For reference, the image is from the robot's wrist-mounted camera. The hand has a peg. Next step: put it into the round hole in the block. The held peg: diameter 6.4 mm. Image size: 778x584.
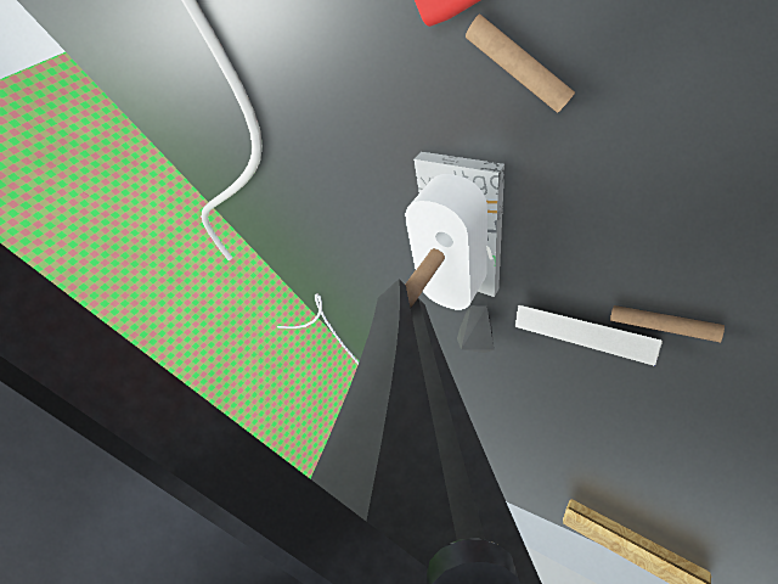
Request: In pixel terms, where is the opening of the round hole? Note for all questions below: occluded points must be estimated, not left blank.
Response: [444, 239]
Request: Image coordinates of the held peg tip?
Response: [437, 254]
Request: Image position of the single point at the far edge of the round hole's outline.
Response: [440, 244]
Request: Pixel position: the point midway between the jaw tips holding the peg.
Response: [401, 299]
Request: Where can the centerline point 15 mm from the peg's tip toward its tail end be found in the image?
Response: [417, 282]
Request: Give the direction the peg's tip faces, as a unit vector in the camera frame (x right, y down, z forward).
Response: [0.53, -0.70, 0.47]
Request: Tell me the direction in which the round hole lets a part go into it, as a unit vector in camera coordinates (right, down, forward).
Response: [0.53, -0.70, 0.47]
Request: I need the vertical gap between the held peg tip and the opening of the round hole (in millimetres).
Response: 11.1 mm
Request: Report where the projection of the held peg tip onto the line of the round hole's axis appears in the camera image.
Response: [430, 258]
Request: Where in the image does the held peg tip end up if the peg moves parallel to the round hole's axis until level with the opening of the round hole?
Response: [450, 236]
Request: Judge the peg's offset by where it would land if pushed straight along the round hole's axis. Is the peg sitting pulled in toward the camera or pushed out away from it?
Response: Pulled in toward the camera, 4.0 mm.
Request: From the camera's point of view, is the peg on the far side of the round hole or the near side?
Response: The near side
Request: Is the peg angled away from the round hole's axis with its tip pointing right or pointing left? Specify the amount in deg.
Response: 0.0°
